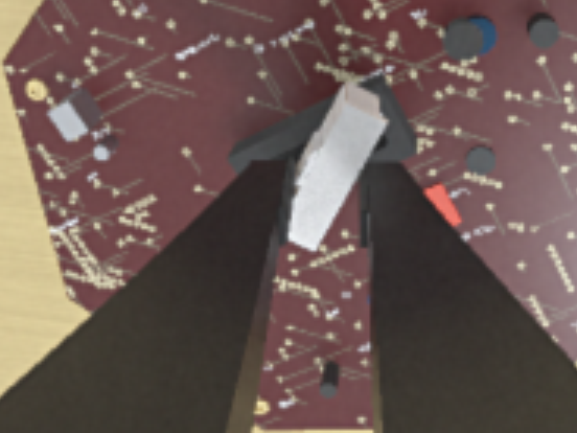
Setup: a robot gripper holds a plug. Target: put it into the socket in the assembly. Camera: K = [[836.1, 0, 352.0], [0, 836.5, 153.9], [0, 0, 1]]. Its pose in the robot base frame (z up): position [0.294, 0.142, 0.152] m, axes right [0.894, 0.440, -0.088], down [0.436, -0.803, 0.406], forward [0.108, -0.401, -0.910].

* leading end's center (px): [331, 146]
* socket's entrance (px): [320, 156]
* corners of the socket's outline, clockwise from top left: [253, 166], [371, 111], [390, 145], [273, 198]
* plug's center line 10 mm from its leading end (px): [330, 167]
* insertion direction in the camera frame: [0.09, -0.41, 0.91]
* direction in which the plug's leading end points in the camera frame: [0.00, -0.37, 0.93]
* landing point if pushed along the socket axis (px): [332, 142]
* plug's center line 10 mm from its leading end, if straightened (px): [325, 169]
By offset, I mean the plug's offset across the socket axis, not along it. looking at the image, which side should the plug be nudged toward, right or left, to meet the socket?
left
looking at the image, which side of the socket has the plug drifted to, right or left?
right
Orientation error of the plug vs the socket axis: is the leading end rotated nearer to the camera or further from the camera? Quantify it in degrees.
further, 4°
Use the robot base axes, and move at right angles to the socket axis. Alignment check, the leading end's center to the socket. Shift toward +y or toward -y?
-y
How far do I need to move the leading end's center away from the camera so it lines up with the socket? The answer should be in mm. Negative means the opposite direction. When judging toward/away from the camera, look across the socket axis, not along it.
3.3
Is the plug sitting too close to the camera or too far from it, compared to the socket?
Too close
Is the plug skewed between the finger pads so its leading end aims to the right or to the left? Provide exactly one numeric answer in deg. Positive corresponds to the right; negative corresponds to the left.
0
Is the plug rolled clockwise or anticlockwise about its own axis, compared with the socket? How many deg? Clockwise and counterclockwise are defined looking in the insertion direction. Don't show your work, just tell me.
anticlockwise, 34°
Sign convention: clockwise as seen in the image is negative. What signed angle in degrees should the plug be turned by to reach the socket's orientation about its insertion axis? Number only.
-34
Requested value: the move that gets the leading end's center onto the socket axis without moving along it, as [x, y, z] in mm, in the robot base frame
[-0.8, -3.5, 0.0]
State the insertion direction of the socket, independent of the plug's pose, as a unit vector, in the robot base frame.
[0.00, 0.00, -1.00]
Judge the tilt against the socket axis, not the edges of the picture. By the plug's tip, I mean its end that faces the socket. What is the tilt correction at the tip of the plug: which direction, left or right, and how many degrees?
Right, 4°
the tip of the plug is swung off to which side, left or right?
left
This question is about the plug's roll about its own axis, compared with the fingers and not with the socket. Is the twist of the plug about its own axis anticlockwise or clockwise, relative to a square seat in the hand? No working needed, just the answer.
clockwise
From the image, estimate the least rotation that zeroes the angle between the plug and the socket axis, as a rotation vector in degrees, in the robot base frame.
[5, -3, 0]
